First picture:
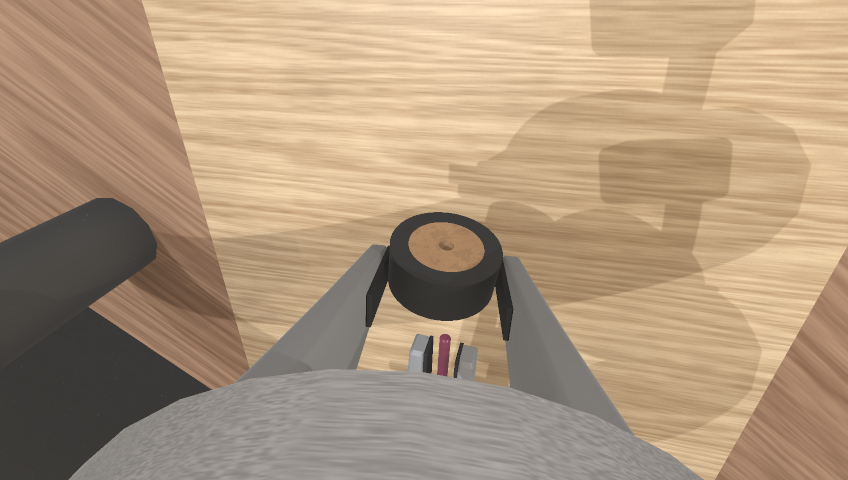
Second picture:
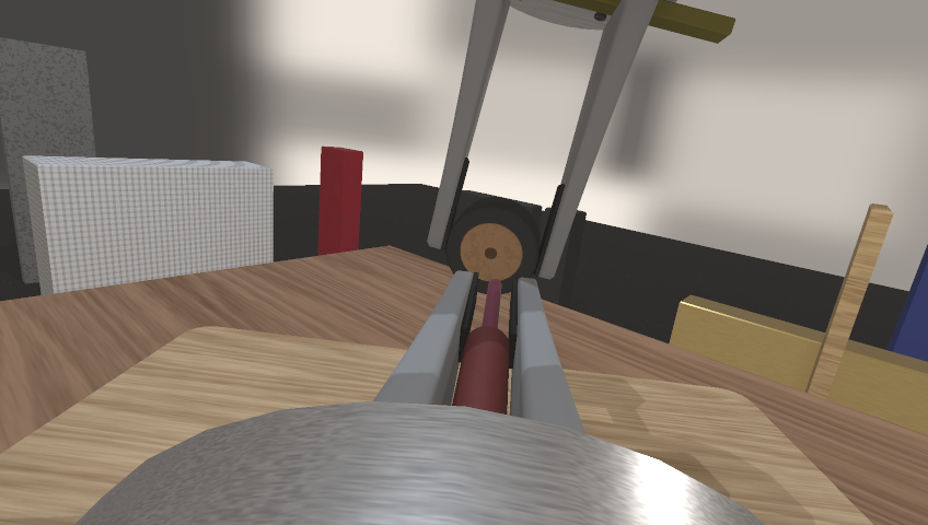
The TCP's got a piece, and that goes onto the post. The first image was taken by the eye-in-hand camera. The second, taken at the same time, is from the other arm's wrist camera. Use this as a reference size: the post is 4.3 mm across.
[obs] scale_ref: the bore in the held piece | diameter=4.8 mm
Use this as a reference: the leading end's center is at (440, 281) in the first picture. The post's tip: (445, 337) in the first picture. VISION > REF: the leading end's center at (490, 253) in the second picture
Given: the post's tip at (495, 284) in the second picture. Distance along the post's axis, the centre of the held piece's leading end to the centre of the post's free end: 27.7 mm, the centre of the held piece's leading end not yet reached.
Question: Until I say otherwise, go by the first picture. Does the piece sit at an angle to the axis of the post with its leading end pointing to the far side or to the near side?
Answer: far side
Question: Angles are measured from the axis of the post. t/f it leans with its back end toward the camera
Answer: true
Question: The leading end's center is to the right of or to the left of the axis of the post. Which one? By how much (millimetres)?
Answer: left, 3.1 mm
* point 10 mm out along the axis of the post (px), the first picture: (446, 318)
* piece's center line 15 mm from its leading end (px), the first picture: (446, 247)
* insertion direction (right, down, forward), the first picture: [-0.02, 0.80, 0.60]
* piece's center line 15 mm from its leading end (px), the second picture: (495, 240)
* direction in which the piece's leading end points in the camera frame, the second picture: [-0.19, 0.37, -0.91]
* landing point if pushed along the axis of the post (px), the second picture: (485, 282)
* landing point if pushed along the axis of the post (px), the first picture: (437, 335)
